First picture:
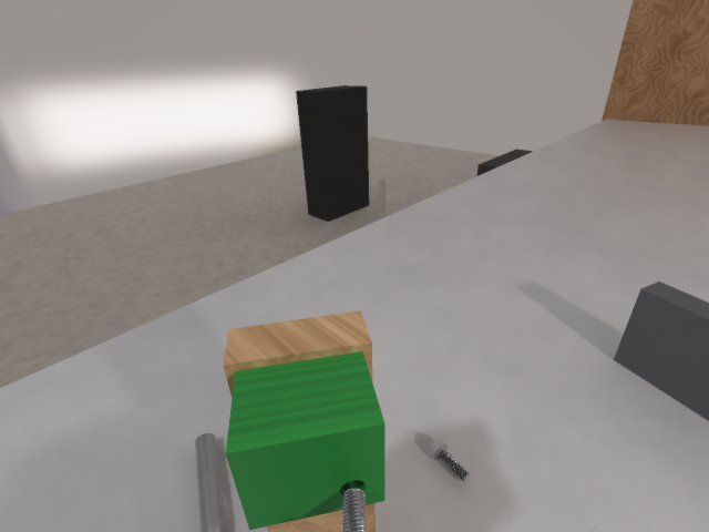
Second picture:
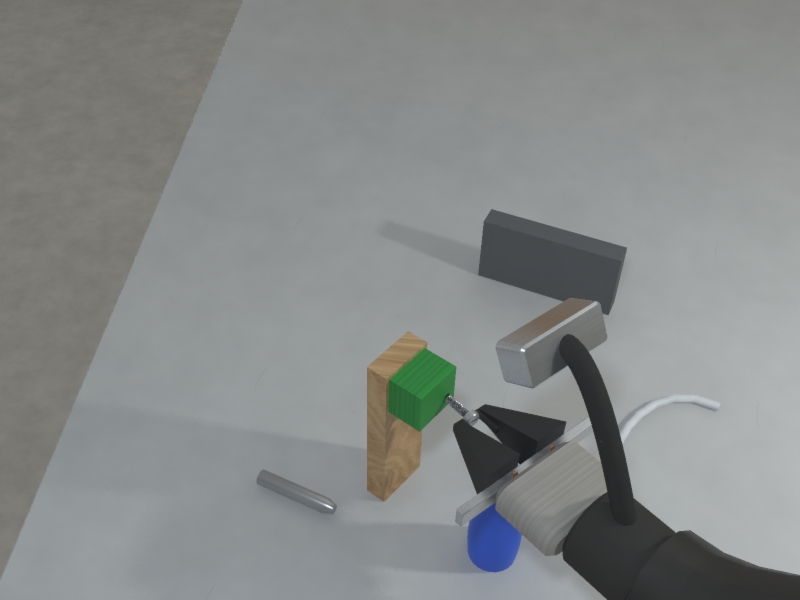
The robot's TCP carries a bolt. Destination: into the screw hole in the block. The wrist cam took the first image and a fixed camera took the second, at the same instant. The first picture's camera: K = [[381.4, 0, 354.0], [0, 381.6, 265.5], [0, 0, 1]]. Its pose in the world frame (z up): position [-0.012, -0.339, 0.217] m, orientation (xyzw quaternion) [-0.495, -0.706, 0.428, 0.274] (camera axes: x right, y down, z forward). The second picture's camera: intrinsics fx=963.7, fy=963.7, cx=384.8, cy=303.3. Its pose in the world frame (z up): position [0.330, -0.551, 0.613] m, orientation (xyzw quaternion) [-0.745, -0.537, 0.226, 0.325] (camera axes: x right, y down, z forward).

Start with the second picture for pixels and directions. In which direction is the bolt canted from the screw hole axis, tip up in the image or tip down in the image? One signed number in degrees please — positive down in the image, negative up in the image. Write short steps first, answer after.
Tip at [448, 398]
20 mm back along its center line: [468, 416]
If it were straight, that would be at [472, 413]
The difference has a component of 4.4 px down in the image
At about 1.48 px/mm, that's 4.4 / 1.48 = 3.0 mm
Its rear end leans asin(3.0 / 20) = 9° that way, so its tip points up in the image
So: -9

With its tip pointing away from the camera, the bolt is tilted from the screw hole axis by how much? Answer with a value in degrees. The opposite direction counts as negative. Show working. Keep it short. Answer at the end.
If it were straight, the bolt would be seen about 69° from end-on
It's seen about 63° from end-on
Its rear end leans 69 - 63 = 6° towards the camera, so its tip points away from the camera
So: 6
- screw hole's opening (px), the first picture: [353, 488]
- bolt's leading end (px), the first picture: [354, 493]
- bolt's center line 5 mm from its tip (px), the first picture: [354, 513]
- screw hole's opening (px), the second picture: [446, 397]
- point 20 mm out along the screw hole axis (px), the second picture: [470, 412]
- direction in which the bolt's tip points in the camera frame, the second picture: [-0.64, -0.53, 0.55]
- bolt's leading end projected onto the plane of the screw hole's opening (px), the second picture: [446, 397]
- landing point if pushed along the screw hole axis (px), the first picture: [353, 488]

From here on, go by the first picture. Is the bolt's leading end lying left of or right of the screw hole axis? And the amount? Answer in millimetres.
0.1 mm right
